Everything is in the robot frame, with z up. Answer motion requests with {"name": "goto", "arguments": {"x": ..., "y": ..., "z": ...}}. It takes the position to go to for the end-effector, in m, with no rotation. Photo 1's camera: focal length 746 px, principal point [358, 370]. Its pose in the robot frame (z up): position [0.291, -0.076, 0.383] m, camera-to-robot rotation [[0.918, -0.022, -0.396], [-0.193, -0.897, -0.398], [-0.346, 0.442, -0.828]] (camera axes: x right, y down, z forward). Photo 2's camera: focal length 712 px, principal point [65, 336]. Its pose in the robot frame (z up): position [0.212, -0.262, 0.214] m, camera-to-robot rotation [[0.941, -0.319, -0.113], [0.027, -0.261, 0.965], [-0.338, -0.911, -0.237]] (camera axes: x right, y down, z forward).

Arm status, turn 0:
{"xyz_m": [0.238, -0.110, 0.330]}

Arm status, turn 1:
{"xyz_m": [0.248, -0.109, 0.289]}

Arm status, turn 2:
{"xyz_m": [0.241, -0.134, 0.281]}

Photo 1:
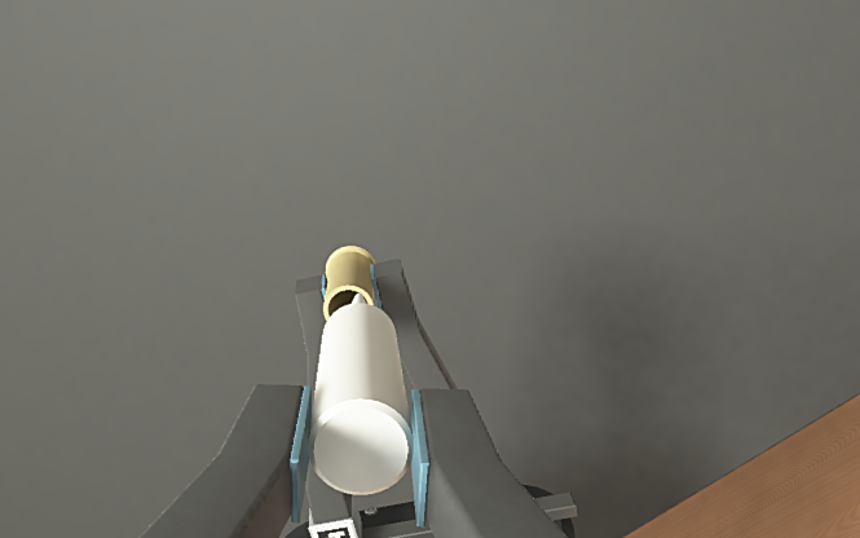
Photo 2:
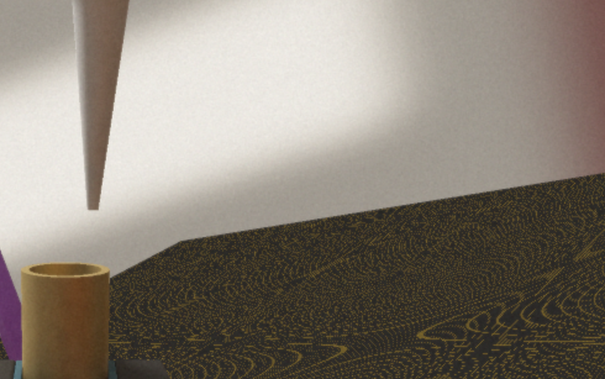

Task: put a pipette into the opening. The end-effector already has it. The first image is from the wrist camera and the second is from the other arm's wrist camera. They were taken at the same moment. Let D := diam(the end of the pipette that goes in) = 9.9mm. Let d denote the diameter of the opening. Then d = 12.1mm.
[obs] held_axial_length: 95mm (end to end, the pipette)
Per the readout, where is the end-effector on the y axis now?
-0.134 m
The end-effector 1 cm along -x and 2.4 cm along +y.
{"name": "goto", "arguments": {"x": 0.231, "y": -0.110, "z": 0.281}}
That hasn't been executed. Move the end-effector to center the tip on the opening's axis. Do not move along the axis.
{"name": "goto", "arguments": {"x": 0.237, "y": -0.140, "z": 0.283}}
